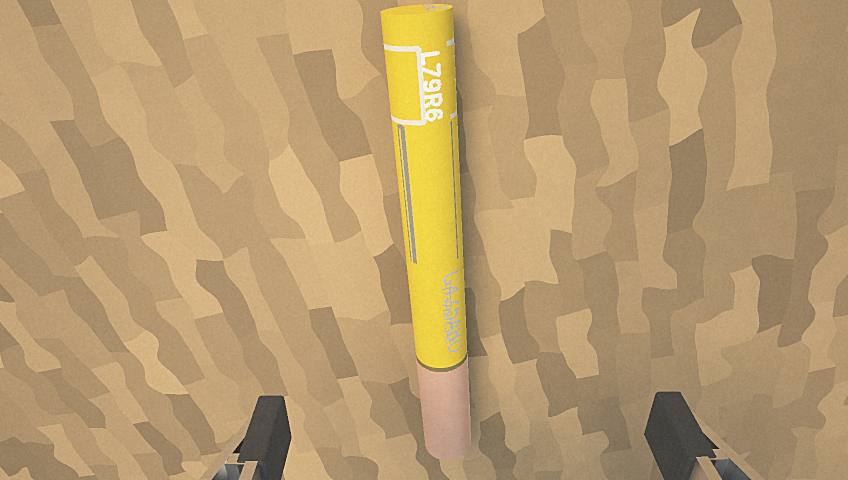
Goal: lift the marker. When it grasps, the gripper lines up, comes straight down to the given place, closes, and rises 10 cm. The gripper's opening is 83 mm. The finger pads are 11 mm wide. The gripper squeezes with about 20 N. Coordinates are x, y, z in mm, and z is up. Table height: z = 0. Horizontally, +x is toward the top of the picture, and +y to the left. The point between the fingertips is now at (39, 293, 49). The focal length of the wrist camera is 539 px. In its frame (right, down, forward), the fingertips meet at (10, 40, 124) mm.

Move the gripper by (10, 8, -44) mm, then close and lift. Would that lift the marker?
Yes.

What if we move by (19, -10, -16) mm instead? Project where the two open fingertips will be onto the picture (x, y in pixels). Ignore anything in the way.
(335, 307) and (683, 304)

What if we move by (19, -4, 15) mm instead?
(277, 407) and (718, 402)
